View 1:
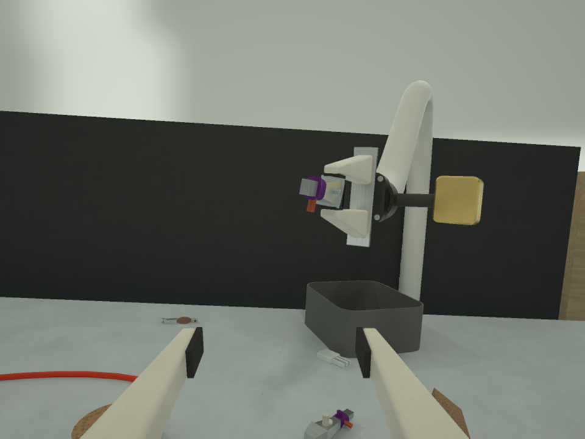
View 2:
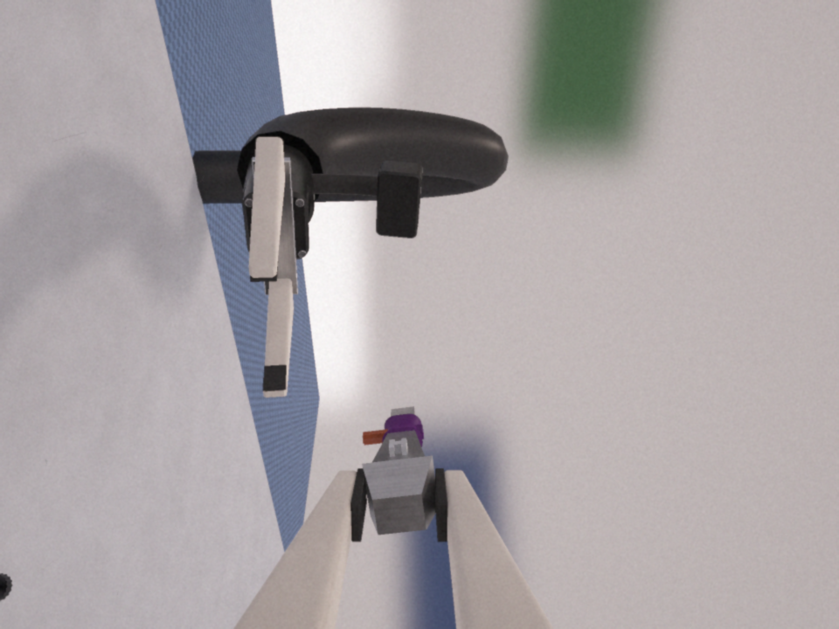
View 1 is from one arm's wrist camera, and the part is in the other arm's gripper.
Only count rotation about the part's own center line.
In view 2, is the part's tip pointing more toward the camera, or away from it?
away

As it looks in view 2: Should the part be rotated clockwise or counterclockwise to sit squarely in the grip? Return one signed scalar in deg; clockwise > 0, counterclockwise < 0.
7
